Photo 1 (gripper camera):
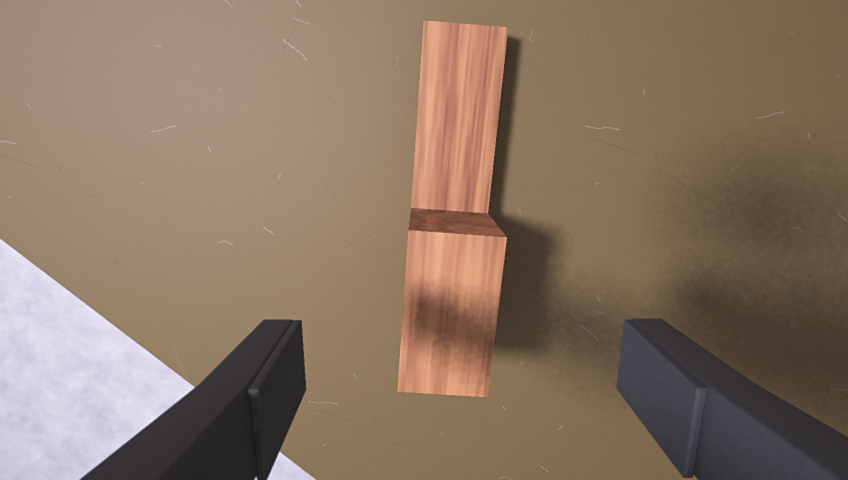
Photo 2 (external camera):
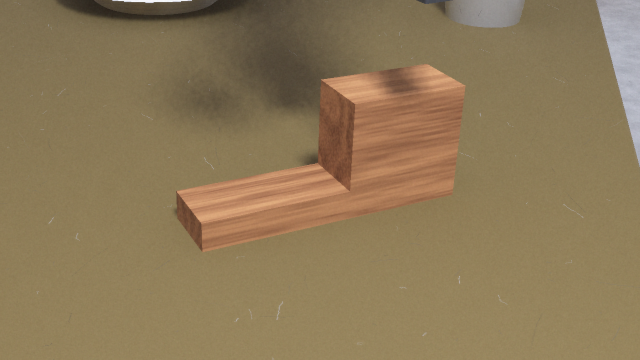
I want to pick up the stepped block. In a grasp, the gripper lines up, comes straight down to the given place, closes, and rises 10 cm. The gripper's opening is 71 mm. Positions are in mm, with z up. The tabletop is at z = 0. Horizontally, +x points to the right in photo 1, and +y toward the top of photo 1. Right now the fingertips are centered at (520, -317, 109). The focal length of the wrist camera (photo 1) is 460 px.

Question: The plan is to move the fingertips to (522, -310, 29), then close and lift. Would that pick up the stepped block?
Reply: Yes.

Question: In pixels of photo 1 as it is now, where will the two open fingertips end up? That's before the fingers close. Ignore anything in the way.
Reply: (358, 240) and (540, 240)

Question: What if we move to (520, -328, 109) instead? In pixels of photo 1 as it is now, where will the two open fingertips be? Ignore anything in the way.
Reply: (307, 401) and (614, 399)

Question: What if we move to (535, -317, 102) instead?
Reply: (375, 341) and (670, 340)

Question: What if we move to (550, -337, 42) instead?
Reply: (430, 318) and (617, 317)

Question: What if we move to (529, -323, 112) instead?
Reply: (343, 384) and (661, 382)
